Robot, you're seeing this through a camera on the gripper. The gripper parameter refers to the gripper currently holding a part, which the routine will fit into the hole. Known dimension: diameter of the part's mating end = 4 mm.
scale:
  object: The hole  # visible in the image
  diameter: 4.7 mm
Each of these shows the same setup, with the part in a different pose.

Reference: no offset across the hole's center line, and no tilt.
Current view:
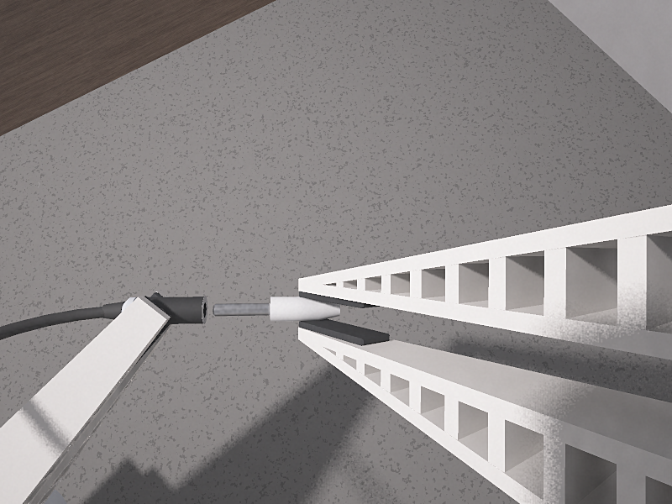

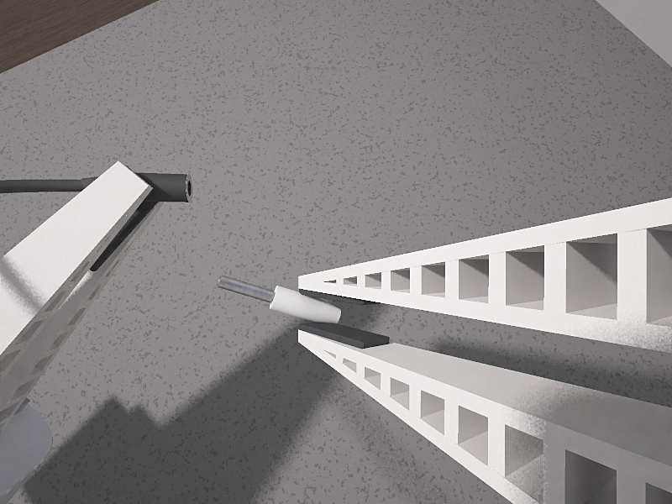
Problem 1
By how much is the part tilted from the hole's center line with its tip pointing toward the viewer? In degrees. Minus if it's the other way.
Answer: 5
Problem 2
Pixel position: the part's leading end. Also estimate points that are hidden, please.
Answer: [218, 280]
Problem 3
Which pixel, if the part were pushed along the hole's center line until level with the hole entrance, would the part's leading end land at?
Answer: [189, 280]

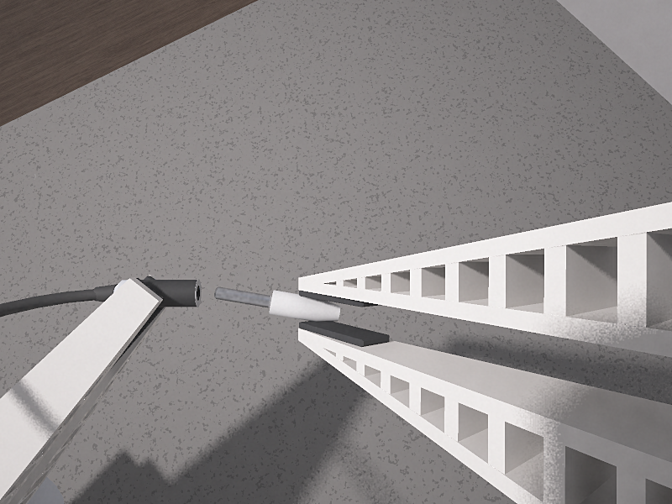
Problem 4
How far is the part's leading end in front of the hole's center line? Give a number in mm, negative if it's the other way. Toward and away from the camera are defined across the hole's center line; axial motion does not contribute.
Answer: -1.7
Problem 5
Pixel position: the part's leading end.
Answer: [215, 292]
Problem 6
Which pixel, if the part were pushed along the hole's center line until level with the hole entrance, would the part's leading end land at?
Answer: [199, 292]
